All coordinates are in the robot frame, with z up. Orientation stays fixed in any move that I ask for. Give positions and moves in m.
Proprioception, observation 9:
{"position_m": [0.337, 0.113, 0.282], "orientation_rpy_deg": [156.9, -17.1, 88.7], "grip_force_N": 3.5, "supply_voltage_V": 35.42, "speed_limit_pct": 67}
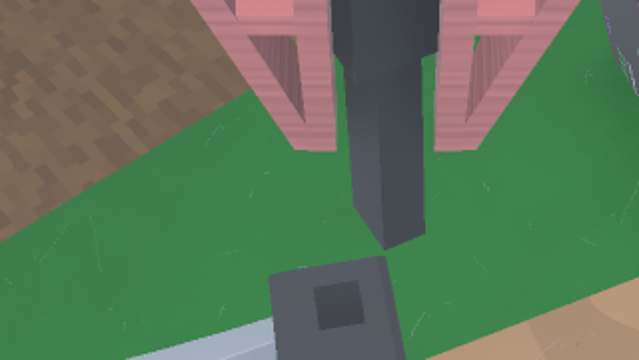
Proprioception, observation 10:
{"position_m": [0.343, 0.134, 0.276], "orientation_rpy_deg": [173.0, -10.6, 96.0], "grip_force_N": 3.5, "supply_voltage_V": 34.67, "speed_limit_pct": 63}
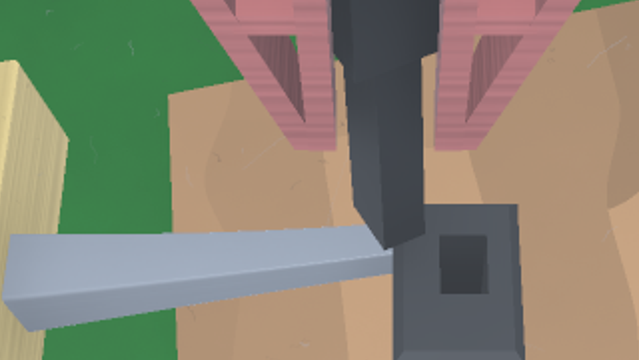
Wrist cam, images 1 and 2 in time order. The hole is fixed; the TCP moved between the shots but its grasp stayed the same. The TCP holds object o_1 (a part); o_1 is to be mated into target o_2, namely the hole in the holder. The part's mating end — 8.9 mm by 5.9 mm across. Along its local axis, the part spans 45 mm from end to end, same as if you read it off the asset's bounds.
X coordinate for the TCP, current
0.343 m

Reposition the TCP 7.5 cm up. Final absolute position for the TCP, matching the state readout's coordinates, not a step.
[0.343, 0.134, 0.351]
